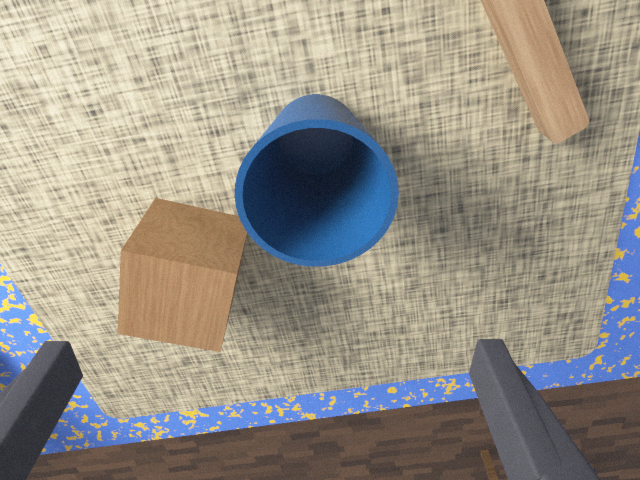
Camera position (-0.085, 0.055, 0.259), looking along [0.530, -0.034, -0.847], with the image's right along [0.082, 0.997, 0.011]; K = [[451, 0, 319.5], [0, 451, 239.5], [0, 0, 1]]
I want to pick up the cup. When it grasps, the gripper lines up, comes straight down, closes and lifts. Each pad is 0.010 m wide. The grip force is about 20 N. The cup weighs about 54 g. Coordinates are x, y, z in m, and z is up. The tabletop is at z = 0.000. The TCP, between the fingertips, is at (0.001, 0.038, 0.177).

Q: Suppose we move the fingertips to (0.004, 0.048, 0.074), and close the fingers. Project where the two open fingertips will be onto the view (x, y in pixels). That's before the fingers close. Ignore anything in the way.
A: (204, 190) and (427, 190)

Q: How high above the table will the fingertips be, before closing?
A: 0.074 m

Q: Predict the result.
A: It's held firmly, and lifts cleanly.

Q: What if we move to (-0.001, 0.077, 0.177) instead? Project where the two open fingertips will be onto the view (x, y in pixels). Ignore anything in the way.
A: (227, 342) and (628, 340)

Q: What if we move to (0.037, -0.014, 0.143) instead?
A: (16, 367) and (293, 365)

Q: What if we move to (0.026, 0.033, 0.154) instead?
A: (124, 360) and (430, 359)

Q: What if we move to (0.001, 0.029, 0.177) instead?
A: (42, 360) and (436, 358)

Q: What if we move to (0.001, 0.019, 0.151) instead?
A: (56, 297) and (385, 295)

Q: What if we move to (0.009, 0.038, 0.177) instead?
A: (89, 380) and (469, 377)
